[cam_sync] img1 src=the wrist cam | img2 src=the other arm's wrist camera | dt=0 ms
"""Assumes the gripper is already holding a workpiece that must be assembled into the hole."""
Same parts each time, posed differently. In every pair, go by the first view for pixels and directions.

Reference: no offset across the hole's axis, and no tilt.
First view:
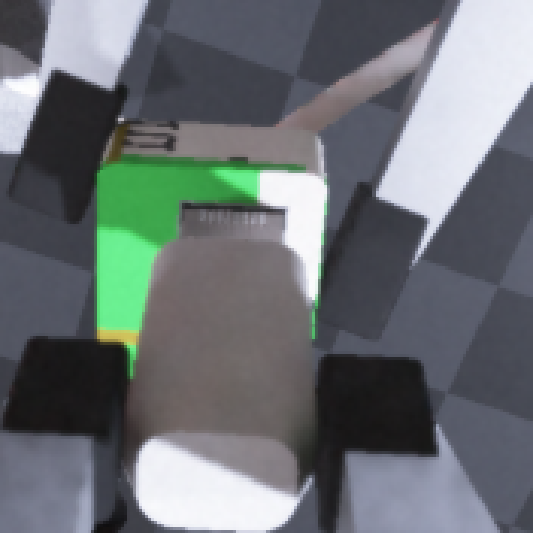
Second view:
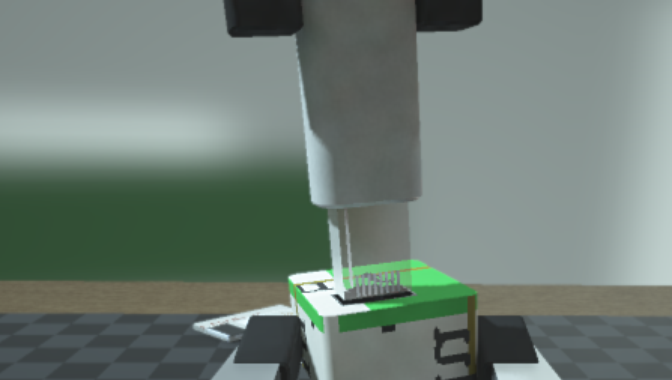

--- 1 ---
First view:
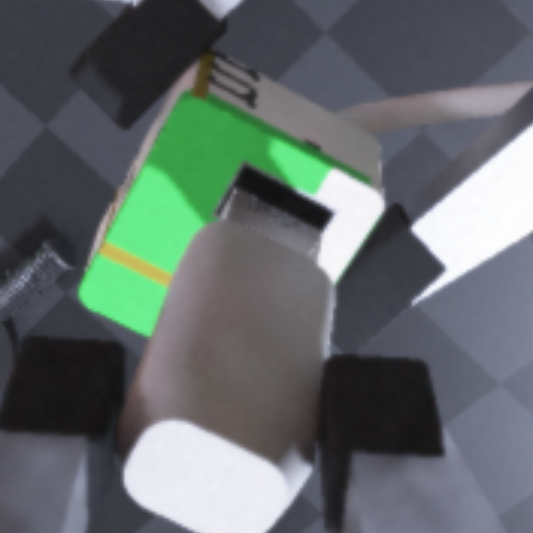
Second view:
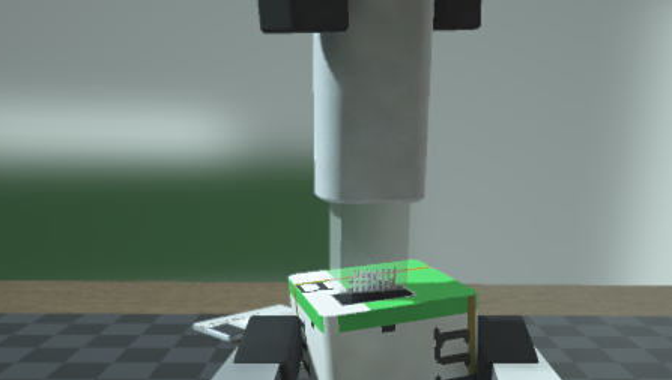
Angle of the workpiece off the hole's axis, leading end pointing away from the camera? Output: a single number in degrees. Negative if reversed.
4
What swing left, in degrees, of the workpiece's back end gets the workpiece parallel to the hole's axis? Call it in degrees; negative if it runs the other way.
-3
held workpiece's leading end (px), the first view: (267, 231)
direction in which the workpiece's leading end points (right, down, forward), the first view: [0.13, -0.53, 0.84]
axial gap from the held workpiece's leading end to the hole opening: 0.7 mm

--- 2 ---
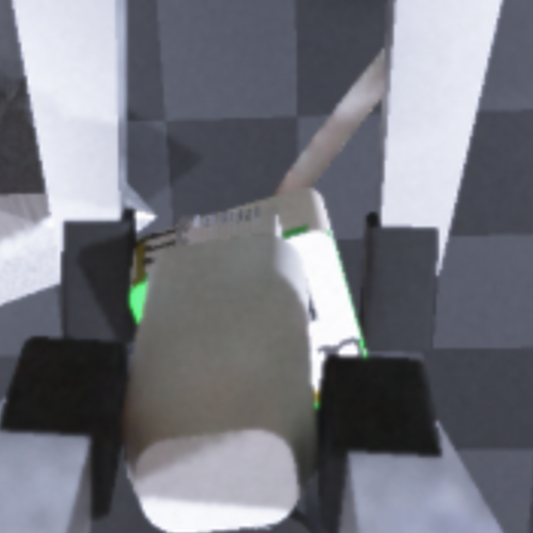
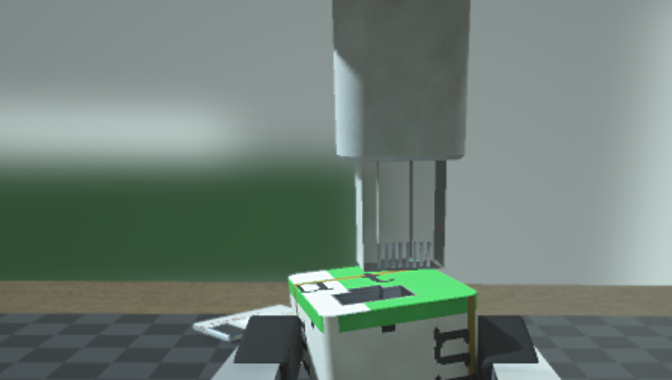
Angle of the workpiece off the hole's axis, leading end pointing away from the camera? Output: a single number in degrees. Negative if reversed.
0
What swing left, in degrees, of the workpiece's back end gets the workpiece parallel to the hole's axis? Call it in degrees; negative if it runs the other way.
-3
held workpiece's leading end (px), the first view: (231, 236)
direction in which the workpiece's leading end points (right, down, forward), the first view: [0.03, -0.52, 0.85]
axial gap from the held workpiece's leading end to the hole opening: 7.6 mm

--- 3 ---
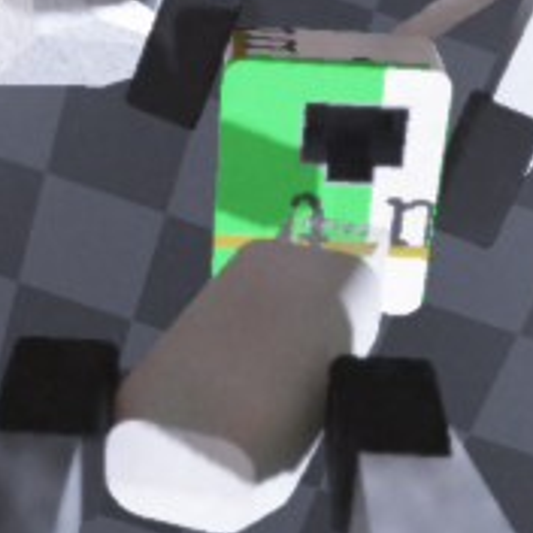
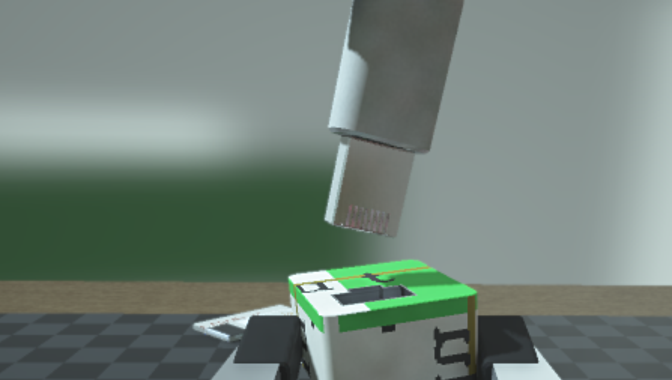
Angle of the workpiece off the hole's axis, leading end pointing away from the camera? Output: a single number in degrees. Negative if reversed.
4
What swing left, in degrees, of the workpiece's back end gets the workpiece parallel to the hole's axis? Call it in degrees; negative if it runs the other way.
-17
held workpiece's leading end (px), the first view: (339, 245)
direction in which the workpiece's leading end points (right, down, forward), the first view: [0.33, -0.49, 0.81]
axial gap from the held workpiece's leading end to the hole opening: 9.4 mm

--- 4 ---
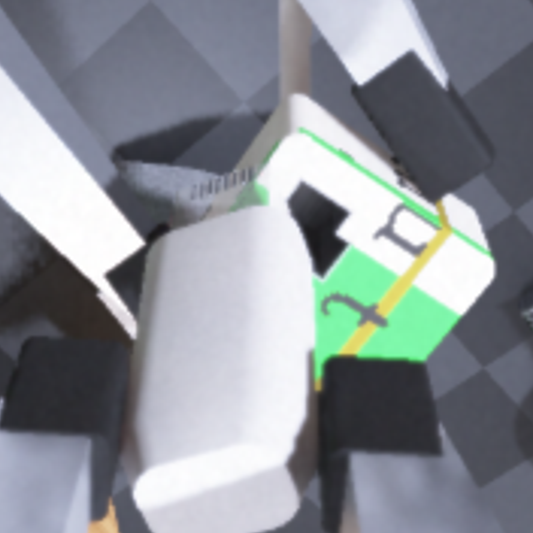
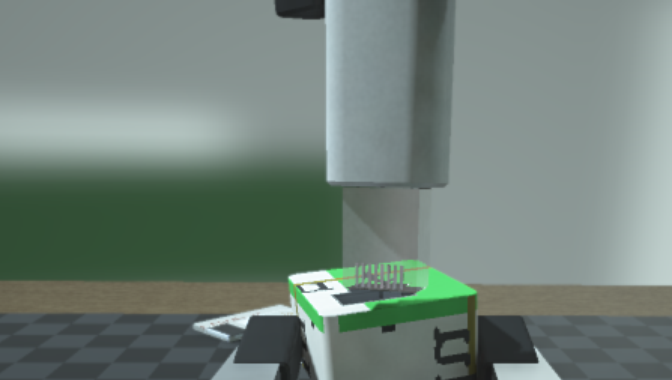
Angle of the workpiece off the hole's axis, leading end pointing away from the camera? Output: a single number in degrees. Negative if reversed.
-7
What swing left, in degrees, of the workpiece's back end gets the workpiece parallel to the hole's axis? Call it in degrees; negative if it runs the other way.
0
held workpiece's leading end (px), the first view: (232, 199)
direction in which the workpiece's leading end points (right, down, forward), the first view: [0.04, -0.62, 0.78]
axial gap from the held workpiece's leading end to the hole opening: 3.5 mm

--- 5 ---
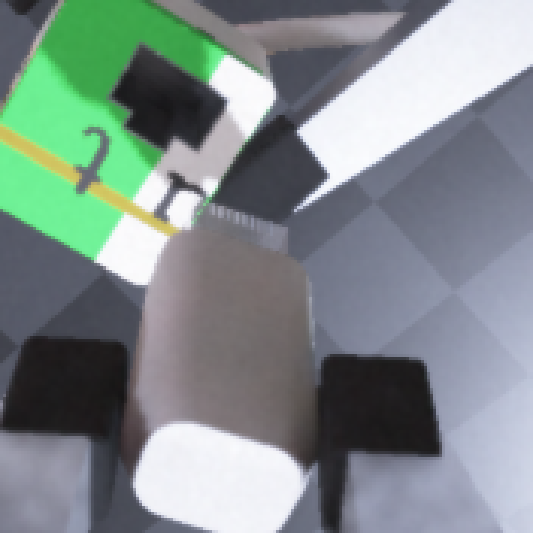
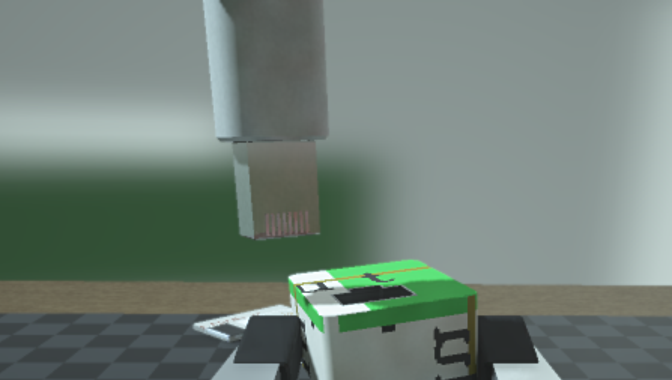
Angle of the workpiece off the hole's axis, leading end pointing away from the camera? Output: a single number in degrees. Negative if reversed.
0
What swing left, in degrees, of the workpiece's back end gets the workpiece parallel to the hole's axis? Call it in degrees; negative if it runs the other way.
-3
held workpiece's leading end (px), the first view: (231, 236)
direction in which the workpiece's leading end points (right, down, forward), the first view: [0.03, -0.52, 0.85]
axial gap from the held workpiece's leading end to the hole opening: 10.5 mm
